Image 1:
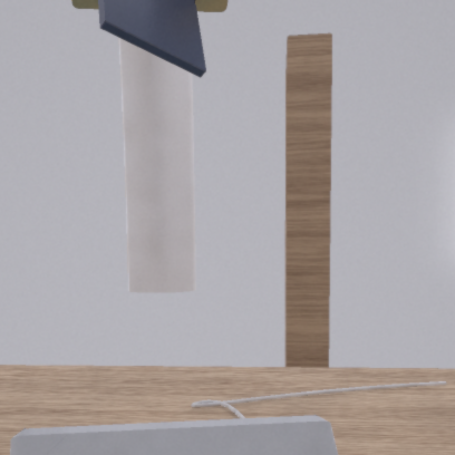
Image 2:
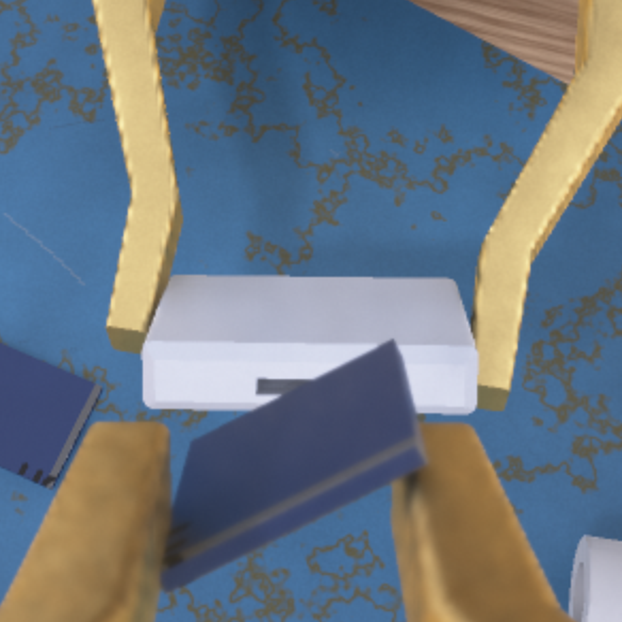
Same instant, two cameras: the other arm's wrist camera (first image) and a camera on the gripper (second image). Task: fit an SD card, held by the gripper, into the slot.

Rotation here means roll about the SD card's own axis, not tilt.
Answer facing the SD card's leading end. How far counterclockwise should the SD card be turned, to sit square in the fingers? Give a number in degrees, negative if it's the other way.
28
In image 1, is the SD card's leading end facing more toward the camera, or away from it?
toward
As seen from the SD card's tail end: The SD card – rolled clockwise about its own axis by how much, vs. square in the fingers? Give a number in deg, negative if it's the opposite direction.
-28
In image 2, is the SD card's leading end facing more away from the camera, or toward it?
away
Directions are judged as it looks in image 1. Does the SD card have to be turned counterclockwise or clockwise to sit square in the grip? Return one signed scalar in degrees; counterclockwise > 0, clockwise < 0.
28
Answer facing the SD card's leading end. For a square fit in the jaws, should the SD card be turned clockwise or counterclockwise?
counterclockwise
